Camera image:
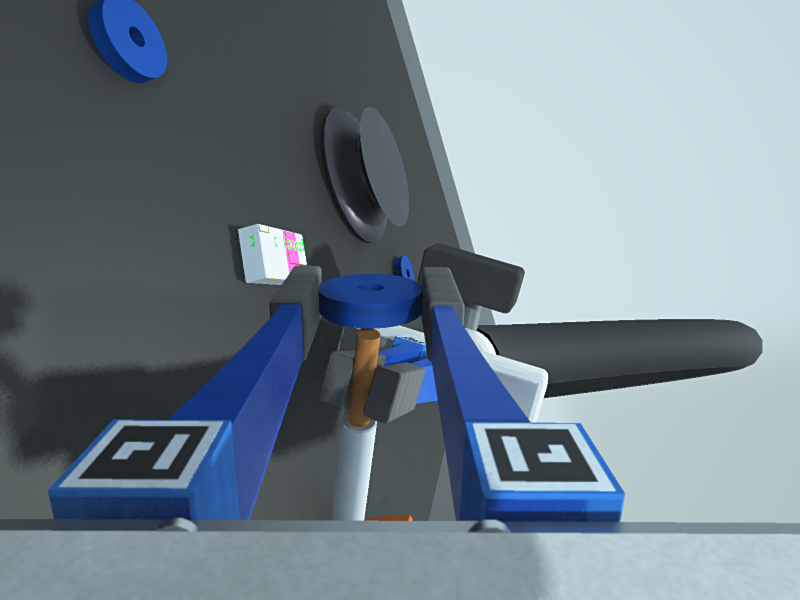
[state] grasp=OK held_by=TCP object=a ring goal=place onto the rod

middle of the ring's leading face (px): (371, 310)
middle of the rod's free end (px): (368, 333)
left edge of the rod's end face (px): (357, 332)
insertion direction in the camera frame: [-0.12, 0.89, 0.44]
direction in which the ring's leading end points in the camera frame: [-0.01, 0.95, 0.31]
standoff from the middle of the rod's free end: 8 mm
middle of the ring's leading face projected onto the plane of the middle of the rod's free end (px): (368, 331)

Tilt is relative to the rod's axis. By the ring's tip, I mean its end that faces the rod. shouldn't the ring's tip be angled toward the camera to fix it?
no

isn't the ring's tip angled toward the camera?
yes

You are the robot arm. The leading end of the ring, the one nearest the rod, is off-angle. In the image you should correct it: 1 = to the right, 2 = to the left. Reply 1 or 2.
2

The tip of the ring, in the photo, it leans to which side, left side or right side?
right

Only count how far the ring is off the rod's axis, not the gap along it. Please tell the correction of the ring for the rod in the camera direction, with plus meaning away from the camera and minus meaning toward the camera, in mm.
-1 mm
